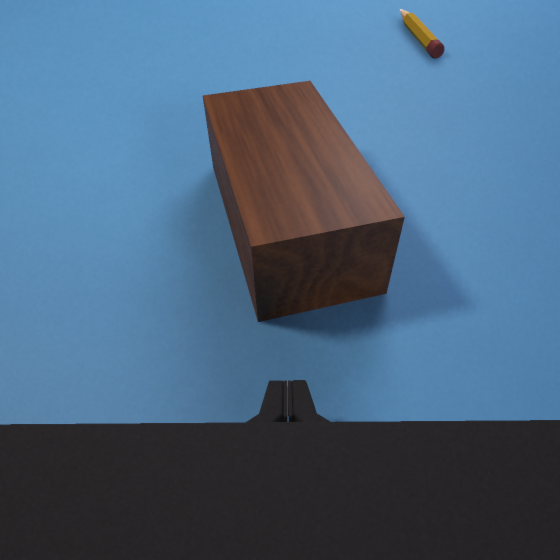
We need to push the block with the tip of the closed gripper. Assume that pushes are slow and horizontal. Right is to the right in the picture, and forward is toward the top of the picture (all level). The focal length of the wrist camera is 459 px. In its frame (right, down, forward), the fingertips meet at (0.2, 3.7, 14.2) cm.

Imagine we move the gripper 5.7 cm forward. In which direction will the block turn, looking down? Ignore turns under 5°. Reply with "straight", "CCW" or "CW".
straight

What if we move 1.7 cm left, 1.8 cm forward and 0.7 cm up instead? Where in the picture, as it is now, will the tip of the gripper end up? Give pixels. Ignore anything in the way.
(235, 339)

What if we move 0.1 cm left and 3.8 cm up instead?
(282, 328)

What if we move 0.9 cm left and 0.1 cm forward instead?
(258, 398)
